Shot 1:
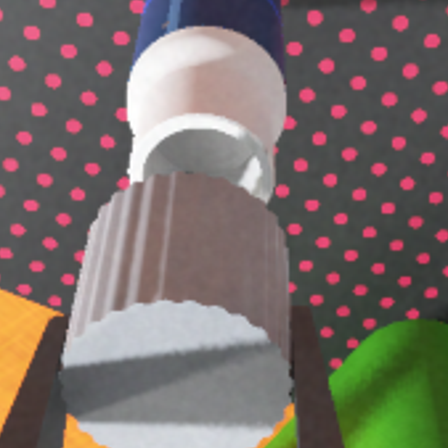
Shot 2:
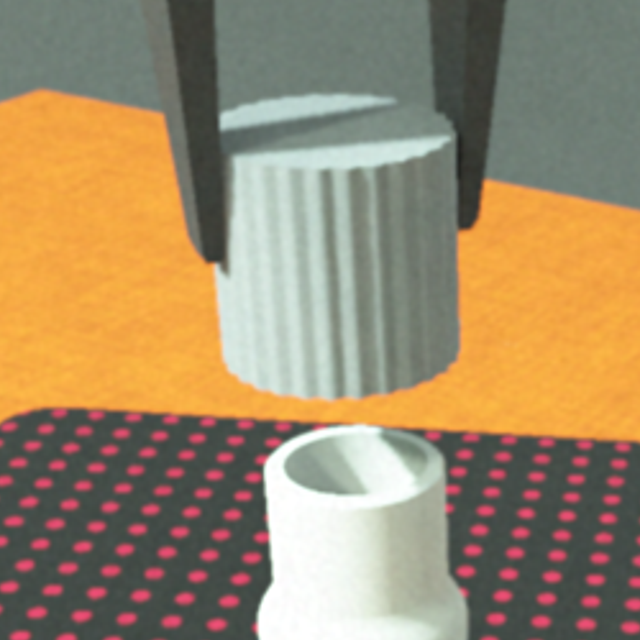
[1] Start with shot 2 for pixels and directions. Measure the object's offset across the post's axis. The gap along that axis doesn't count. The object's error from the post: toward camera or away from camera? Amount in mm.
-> Toward camera, 2.7 mm.

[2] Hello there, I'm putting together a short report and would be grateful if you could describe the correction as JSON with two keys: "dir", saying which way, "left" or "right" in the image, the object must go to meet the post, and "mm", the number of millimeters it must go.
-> {"dir": "right", "mm": 0.8}

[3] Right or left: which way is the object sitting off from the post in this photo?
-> left
